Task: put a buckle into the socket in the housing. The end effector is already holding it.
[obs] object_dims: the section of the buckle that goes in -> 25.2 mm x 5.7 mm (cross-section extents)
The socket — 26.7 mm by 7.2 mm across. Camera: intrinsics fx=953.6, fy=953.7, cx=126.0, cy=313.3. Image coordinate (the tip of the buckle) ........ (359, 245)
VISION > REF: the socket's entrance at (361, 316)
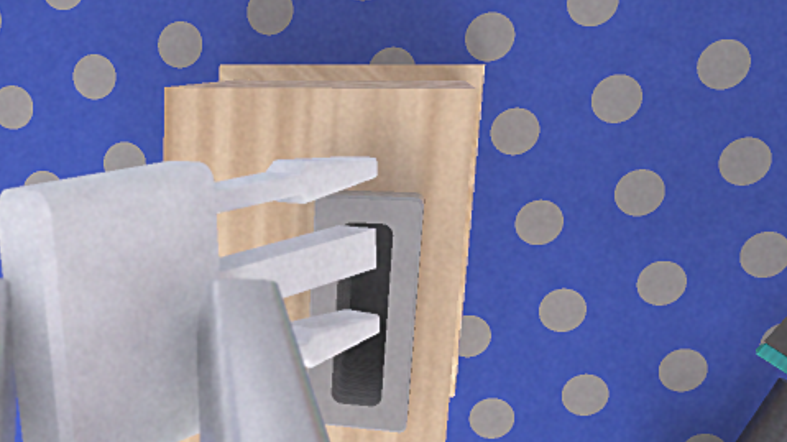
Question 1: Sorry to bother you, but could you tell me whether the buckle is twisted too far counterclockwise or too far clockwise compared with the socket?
Counterclockwise

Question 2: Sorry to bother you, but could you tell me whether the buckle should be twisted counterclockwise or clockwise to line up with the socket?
Clockwise

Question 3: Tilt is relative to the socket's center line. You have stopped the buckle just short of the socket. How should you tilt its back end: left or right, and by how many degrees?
Right, 32°

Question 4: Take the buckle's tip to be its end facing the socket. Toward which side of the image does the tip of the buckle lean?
Right

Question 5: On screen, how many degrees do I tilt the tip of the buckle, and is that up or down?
3°, down

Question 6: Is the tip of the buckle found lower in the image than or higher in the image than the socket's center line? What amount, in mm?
higher, 12 mm

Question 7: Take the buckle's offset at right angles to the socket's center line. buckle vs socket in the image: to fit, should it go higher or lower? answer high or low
low

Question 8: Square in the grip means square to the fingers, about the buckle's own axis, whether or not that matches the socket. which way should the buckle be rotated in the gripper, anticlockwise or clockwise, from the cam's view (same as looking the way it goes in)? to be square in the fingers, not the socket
clockwise
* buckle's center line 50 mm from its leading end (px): (43, 339)
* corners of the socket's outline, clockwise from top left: (340, 221), (393, 224), (381, 407), (330, 402)
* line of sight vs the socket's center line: 15 deg
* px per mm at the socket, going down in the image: 6.8
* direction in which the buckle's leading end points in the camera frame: [0.76, -0.22, 0.61]
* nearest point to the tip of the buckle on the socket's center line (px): (355, 335)
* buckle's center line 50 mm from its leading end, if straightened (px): (313, 357)
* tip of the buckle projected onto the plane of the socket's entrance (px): (365, 232)
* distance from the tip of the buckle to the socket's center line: 12 mm
